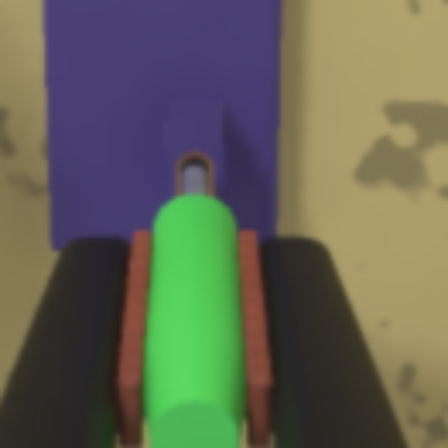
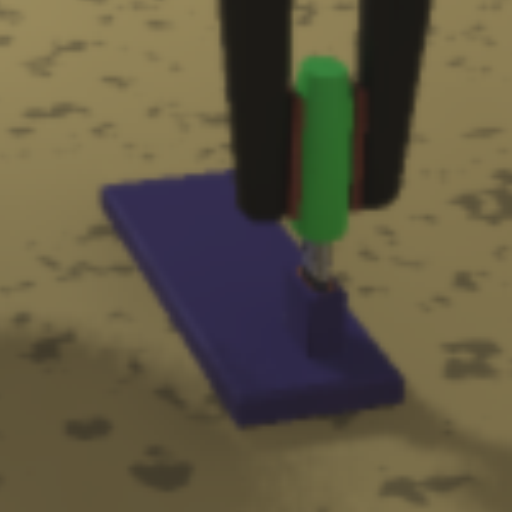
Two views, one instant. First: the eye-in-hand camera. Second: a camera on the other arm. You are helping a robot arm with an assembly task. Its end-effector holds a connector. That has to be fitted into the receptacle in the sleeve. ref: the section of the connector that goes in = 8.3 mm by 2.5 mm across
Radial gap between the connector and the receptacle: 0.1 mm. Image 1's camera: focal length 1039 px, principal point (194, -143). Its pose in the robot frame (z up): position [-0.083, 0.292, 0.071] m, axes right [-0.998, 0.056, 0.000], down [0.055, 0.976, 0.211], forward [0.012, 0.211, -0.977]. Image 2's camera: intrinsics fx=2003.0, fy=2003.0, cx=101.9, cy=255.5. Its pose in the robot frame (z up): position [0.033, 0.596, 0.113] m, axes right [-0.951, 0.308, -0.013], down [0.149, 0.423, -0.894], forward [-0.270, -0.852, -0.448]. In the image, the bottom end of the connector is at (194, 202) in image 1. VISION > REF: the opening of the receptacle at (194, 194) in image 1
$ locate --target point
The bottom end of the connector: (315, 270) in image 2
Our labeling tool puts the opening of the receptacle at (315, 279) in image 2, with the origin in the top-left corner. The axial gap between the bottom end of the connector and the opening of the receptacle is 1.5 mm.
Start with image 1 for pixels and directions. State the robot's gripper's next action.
It's lined up and straight, so slide it straight in.
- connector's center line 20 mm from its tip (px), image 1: (194, 331)
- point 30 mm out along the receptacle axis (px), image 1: (194, 405)
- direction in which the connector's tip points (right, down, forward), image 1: [0.00, -0.21, 0.98]
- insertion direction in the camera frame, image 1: [0.00, -0.21, 0.98]
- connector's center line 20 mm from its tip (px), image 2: (320, 148)
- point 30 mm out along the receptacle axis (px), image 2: (322, 95)
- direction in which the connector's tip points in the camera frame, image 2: [0.01, 0.89, 0.45]
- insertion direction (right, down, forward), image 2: [0.01, 0.89, 0.45]
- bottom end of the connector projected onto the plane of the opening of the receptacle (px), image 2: (315, 279)
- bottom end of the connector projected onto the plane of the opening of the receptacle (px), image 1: (194, 194)
